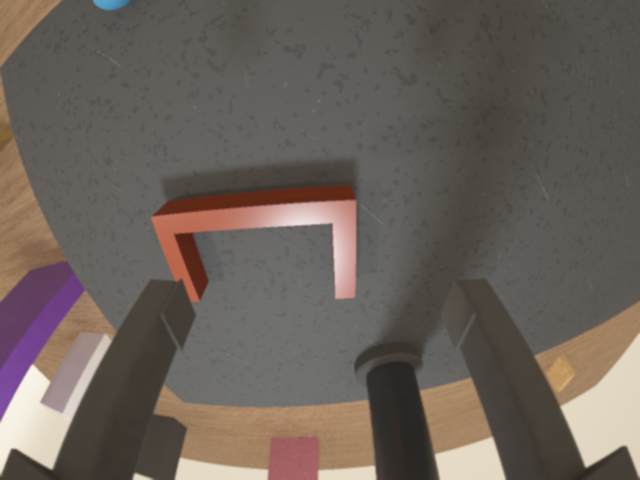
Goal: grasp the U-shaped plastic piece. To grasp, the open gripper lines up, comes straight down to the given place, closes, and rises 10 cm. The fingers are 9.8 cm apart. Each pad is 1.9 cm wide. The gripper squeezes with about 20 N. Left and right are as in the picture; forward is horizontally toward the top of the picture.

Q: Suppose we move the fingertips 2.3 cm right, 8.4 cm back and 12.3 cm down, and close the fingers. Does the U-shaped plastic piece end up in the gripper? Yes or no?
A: Yes

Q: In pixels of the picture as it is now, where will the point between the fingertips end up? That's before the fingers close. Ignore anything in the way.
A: (343, 273)
